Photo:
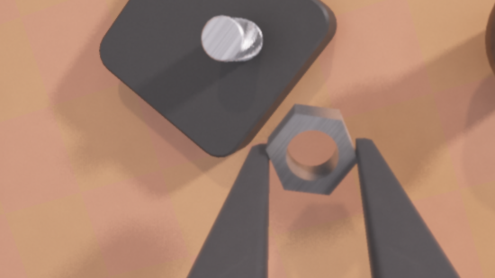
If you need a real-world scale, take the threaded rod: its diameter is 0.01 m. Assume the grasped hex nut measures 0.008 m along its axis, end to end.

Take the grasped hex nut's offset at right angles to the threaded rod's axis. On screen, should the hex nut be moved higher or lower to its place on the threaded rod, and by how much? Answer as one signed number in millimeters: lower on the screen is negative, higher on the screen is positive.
+25.9 mm
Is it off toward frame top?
No
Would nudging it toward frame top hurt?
No
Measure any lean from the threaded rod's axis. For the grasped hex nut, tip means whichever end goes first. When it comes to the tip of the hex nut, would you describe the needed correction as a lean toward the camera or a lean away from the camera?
Toward
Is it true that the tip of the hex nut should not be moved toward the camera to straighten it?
No
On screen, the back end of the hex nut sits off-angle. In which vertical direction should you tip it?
Up
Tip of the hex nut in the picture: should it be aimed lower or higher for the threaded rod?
lower
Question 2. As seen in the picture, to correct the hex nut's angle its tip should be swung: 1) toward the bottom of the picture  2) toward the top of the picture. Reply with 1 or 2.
1
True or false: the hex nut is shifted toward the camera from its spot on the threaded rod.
True
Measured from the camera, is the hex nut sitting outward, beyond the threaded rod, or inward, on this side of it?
Inward
